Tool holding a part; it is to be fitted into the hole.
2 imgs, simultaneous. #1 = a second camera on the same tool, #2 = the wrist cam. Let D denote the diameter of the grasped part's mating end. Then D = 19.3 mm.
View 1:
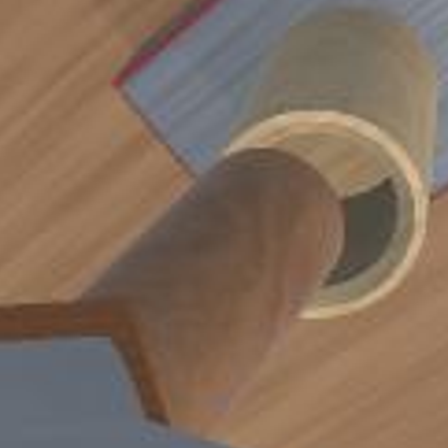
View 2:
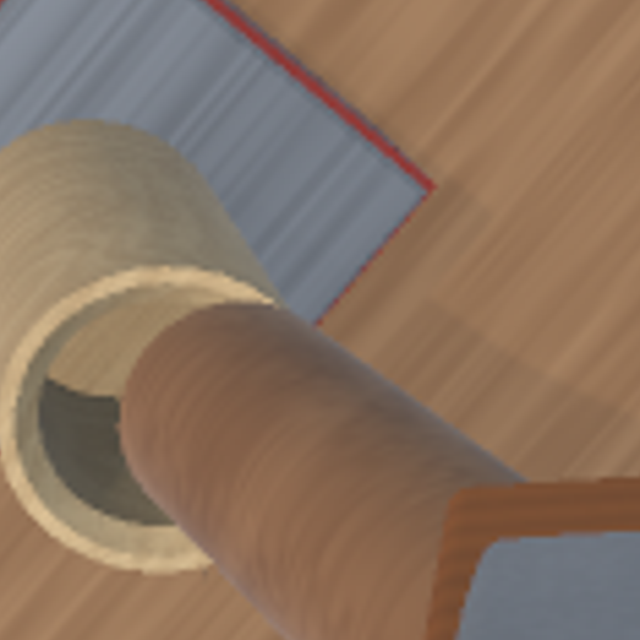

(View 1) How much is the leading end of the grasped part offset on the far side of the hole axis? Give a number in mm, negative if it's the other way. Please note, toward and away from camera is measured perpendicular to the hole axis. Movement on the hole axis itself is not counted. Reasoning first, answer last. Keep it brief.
View 1: leading end at (265, 224), hole at (311, 218)
View 2: leading end at (236, 415), hole at (169, 424)
Let g be the gap along the axis, d the offset away from view 1's camera, and s the offset to the right in view 1
s ≈ -5.0 mm
In view 1 it looks 2.0 mm out along the axis: 0.37 g + 0.93 d + 0.04 s = 2.0
In view 2 it looks 1.2 mm out along the axis: 0.38 g - 0.85 d - 0.37 s = 1.2
Solving: g = 1.9 mm, d = 1.6 mm
Final answer: 1.6

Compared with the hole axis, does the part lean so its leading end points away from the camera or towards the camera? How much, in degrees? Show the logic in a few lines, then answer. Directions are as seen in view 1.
Leading end at (265, 224)
30 mm back along its center line: (177, 326)
If it were straight, that would be at (228, 331)
The difference has a component of 11.4 px away from the camera
At about 8.59 px/mm, that's 11.4 / 8.59 = 1.3 mm
Its tail end leans asin(1.3 / 30) = 2° that way, so its leading end points towards the camera
Final answer: 2 degrees towards

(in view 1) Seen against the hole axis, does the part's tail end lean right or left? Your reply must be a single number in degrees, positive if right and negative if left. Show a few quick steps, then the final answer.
Leading end at (265, 224)
30 mm back along its center line: (177, 326)
If it were straight, that would be at (228, 331)
The difference has a component of 49.8 px left
At about 9.68 px/mm, that's 49.8 / 9.68 = 5.1 mm
Its tail end leans asin(5.1 / 30) = 10° that way, so its leading end points right
Final answer: -10

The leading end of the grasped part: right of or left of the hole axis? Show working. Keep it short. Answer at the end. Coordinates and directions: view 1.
Leading end at (265, 224), hole at (311, 218)
Gap along the axis ≈ 1.9 mm
Pushed straight in, it lands at (267, 218)
Its miss has a component of 42.0 px left
Scale that way ≈ 8.33 px/mm
Offset = 42.0 / 8.33 = 5.0 mm
Final answer: Left
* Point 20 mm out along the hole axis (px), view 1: (293, 285)
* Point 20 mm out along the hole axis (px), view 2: (210, 520)
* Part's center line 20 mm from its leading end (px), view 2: (331, 497)
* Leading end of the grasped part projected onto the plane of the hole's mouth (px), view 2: (232, 407)
